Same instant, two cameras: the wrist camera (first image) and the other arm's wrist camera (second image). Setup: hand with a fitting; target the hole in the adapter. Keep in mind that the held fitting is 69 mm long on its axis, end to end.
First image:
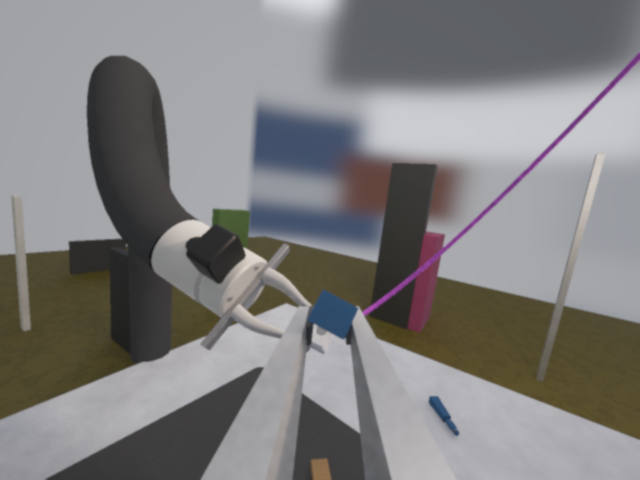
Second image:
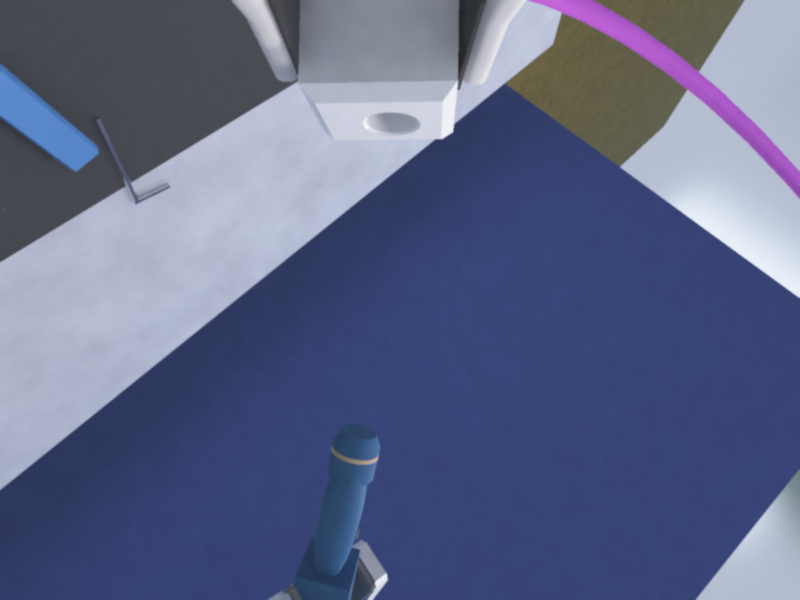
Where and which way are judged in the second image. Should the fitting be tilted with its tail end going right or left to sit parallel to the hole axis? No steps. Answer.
Right
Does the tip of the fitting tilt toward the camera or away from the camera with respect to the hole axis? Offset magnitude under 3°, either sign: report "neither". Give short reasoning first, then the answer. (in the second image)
If it were straight, the fitting would be seen about 102° from end-on
It's seen about 113° from end-on
Its tail end leans 113 - 102 = 11° away from the camera, so its tip points toward the camera
Final answer: Toward
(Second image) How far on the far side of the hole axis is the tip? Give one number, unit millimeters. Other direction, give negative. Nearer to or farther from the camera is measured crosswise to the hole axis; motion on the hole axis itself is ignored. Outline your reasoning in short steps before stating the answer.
The second image: tip at (359, 431), hole at (391, 124)
The first image: tip at (325, 319), hole at (321, 330)
Let g be the gap along the axis, d the offset away from the second image's camera, and s the offset to the right in the second image
s ≈ -4.6 mm
In the second image it looks 51.9 mm out along the axis: 0.93 g + 0.38 d + 0.01 s = 51.9
In the first image it looks 3.4 mm across the axis (right is positive): 0.78 d + 0.63 s = 3.4
Solving: g = 52.6 mm, d = 8.1 mm
Final answer: 8.1
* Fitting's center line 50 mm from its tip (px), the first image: (330, 316)
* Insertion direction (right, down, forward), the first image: [0.00, 0.55, 0.84]
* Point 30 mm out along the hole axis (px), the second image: (388, 302)
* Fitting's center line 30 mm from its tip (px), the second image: (325, 580)
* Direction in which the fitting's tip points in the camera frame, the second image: [0.22, -0.97, -0.14]
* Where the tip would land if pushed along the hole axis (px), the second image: (365, 141)
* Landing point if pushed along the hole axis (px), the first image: (326, 340)
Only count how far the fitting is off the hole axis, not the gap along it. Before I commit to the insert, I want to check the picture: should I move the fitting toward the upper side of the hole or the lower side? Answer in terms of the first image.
Move it toward the upper side in the picture.
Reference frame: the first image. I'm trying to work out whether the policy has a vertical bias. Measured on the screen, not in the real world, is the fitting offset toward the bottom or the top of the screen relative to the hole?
Bottom
